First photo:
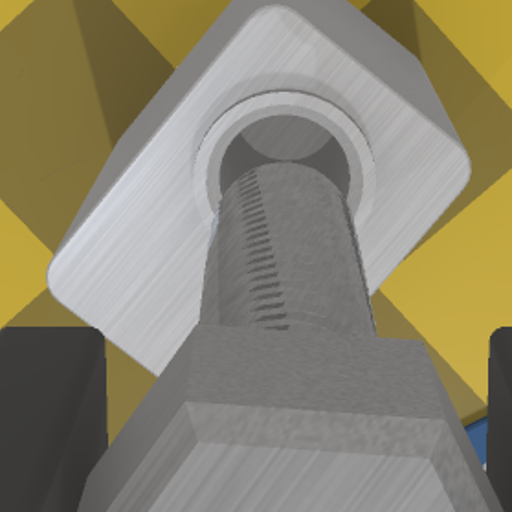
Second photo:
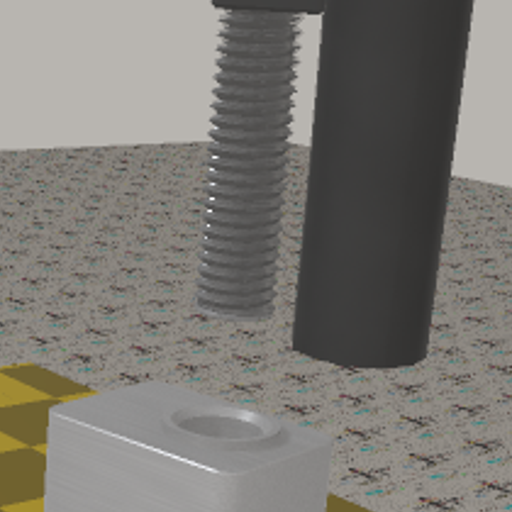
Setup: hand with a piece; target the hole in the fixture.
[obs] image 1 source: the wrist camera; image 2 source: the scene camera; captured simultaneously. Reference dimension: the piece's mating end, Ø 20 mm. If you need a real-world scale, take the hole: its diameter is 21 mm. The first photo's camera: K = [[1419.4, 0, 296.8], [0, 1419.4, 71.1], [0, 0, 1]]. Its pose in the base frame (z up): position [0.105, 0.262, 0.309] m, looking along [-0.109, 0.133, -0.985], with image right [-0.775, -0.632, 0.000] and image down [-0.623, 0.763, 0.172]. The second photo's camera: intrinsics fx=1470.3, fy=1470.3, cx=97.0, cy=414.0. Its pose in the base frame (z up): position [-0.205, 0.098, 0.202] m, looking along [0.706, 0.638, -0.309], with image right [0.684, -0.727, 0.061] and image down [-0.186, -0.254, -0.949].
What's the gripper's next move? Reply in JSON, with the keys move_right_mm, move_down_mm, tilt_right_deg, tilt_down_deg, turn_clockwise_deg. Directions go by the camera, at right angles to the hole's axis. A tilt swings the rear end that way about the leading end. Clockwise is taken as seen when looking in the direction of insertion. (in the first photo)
{"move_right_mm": 0.0, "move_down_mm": 0.5, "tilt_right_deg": -1, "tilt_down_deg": 0, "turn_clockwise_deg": 0}

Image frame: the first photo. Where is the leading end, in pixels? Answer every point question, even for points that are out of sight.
[283, 228]

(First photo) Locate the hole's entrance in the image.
[284, 181]

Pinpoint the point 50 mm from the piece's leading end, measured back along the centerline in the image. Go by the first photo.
[287, 361]

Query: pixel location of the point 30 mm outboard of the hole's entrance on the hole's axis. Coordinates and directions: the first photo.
[282, 235]

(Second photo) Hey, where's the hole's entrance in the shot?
[221, 421]

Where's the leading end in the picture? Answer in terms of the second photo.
[233, 311]

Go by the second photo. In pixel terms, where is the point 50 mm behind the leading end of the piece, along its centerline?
[253, 100]

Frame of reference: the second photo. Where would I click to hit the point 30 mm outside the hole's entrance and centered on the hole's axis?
[232, 303]

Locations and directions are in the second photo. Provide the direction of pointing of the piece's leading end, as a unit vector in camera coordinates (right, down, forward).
[-0.06, 0.94, 0.33]

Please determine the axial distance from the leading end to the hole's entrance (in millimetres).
27.9 mm

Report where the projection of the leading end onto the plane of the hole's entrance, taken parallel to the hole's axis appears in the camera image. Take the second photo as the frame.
[223, 421]

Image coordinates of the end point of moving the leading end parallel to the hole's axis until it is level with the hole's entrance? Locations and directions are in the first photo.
[284, 179]

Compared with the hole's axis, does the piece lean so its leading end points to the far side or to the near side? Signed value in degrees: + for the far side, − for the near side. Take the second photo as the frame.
1
